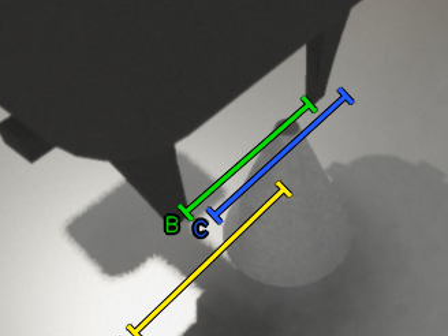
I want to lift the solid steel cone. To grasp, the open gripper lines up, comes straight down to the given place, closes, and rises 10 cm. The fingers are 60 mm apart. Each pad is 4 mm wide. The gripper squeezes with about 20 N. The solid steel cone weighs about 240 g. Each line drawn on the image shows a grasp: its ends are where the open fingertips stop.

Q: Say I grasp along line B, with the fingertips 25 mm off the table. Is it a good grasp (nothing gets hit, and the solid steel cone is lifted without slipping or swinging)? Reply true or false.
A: false
